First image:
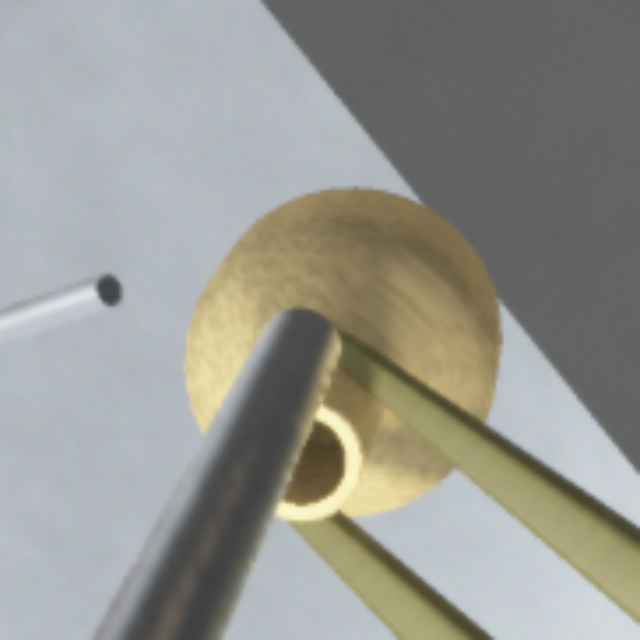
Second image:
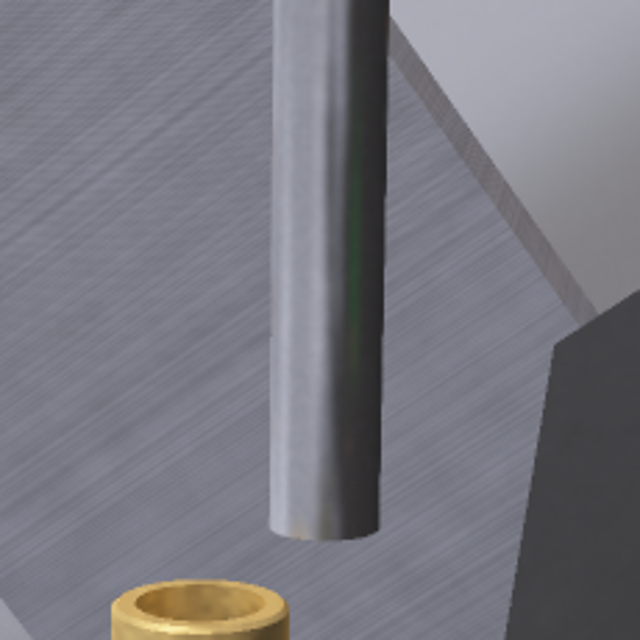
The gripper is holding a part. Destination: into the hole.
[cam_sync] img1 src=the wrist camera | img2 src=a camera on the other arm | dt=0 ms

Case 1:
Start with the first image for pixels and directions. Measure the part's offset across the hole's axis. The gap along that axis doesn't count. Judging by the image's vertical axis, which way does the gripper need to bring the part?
Down
